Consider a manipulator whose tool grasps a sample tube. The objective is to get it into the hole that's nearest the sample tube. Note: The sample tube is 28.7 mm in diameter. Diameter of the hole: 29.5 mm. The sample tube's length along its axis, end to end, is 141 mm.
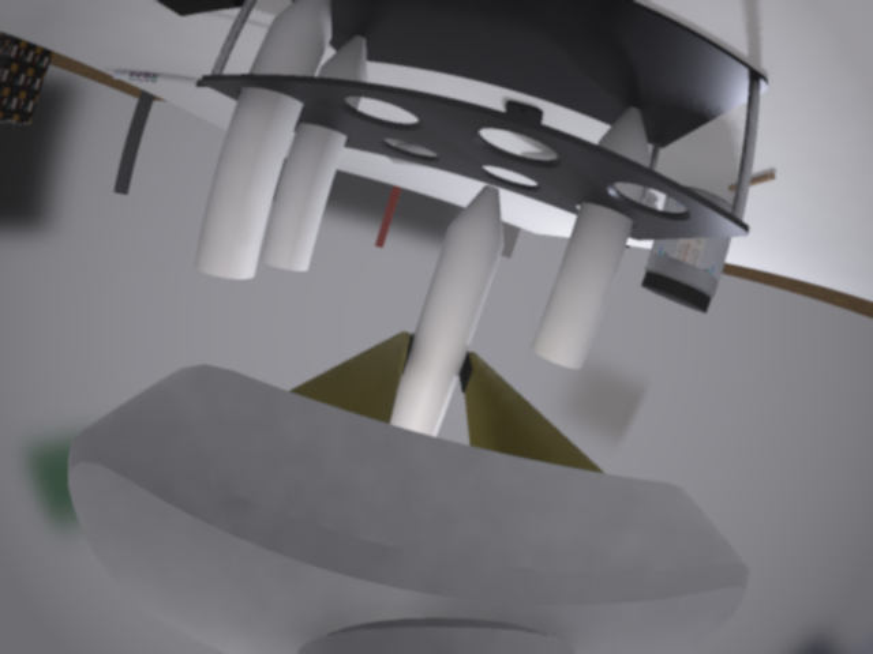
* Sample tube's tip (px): (492, 187)
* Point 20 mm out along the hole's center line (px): (496, 216)
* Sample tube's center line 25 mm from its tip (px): (476, 234)
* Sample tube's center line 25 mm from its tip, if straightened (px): (476, 234)
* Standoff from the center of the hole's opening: 7.1 mm
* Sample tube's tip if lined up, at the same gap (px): (504, 191)
